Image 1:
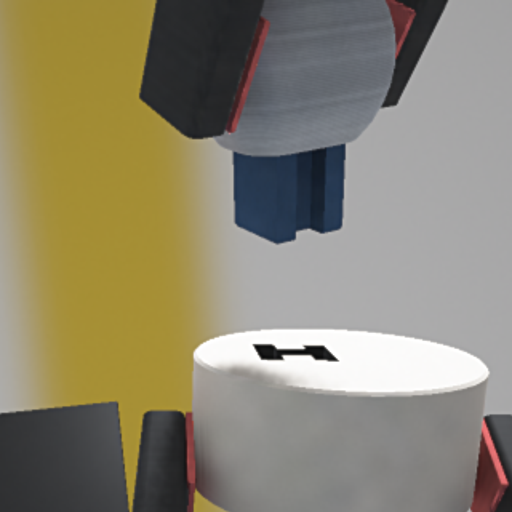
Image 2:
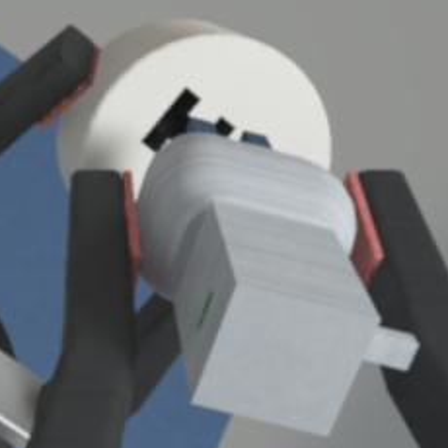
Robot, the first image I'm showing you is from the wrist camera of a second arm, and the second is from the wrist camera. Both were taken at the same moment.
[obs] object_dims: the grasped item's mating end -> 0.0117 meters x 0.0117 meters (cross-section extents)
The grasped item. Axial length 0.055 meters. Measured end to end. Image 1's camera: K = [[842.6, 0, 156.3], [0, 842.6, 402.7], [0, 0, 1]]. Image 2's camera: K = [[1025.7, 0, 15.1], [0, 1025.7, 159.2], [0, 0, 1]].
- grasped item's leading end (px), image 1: (287, 227)
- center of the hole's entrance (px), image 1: (293, 352)
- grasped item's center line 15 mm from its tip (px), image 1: (288, 126)
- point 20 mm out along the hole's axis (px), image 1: (301, 225)
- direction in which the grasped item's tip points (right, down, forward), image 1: [0.07, 0.87, 0.48]
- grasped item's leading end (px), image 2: (216, 159)
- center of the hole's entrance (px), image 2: (188, 134)
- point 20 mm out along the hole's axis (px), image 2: (230, 165)
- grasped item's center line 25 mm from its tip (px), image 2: (240, 232)
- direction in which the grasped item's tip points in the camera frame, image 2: [0.05, -0.38, 0.92]
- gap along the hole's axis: 19.6 mm
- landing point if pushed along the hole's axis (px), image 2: (176, 129)
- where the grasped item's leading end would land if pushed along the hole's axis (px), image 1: (280, 352)
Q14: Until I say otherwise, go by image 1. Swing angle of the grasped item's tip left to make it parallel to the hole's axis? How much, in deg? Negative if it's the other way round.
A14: 3
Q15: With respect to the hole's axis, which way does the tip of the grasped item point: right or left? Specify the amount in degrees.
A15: 3° right
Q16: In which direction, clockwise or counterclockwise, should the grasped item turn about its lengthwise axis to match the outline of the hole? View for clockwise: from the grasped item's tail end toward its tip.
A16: clockwise
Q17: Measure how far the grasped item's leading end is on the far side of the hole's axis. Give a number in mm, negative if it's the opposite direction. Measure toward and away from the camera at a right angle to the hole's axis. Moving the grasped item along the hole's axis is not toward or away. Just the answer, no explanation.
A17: -1.0
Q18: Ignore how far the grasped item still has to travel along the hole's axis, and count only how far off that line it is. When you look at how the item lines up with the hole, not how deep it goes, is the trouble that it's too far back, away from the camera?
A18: No
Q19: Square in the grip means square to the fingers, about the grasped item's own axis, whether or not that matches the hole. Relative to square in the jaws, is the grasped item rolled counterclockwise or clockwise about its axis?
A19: clockwise
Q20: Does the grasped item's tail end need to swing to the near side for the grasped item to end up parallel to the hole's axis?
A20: no
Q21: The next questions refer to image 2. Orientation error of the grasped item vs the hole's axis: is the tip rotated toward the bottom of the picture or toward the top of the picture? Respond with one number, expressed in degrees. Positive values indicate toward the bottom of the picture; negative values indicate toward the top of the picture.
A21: -7
